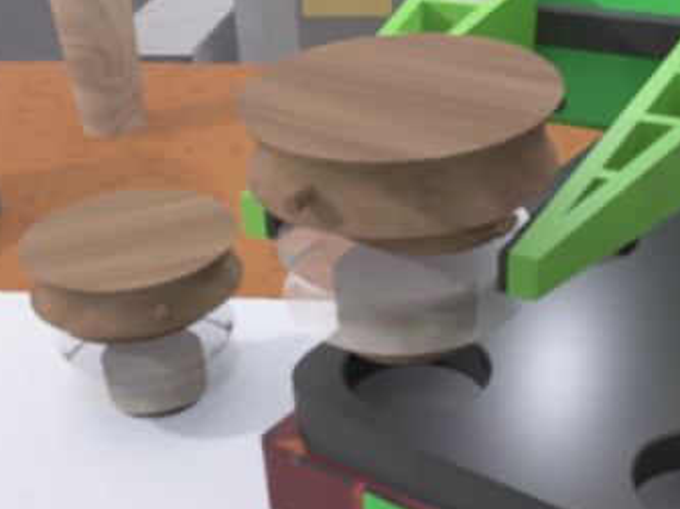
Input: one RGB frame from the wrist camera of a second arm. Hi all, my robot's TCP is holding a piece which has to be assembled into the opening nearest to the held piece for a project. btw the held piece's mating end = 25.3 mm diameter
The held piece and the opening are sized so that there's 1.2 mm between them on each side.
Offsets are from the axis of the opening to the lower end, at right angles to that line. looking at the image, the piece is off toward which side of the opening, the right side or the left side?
the left side
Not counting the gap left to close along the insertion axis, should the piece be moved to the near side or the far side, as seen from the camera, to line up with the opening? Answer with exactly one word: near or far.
far
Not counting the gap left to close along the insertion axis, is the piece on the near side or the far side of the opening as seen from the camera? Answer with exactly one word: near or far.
near
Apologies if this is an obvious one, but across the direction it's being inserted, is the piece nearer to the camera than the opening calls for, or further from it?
nearer
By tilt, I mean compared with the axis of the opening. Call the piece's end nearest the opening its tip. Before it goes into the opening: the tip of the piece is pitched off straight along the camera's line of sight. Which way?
Away from the lens
